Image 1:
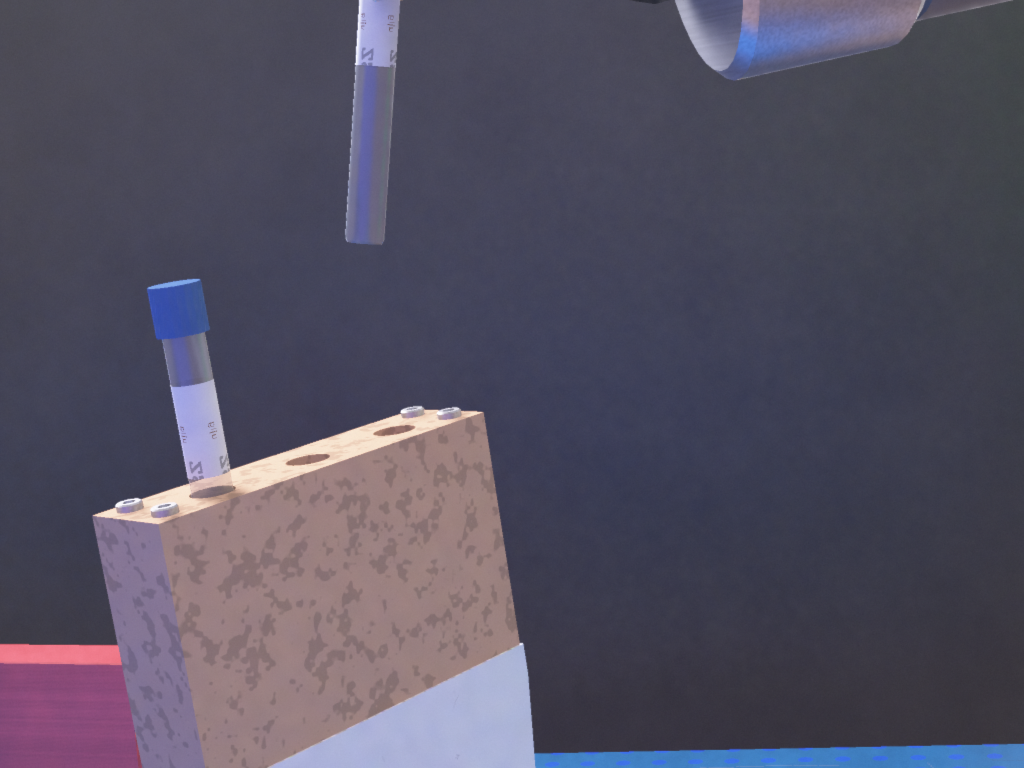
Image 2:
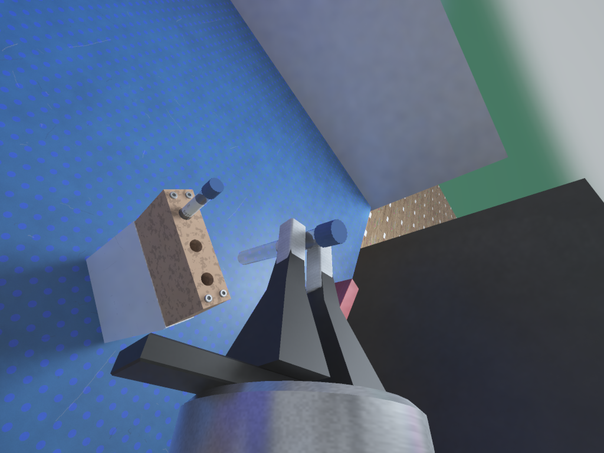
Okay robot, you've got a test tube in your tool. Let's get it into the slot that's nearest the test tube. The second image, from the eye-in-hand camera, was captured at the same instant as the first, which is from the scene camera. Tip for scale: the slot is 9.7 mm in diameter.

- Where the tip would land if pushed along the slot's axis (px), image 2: (207, 279)
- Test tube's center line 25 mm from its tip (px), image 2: (267, 251)
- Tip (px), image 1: (364, 242)
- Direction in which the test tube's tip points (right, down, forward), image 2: [-0.67, 0.23, 0.70]
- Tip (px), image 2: (243, 258)
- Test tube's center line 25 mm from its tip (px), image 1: (371, 128)
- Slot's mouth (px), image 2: (207, 279)
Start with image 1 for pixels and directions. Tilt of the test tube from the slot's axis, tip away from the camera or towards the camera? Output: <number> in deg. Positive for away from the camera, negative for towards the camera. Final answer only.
-1
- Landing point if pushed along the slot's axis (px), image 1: (395, 430)
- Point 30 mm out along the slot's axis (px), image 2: (231, 264)
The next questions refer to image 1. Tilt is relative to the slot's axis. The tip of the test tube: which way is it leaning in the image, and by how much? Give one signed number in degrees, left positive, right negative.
13°
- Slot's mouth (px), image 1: (394, 430)
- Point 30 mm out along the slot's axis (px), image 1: (372, 299)
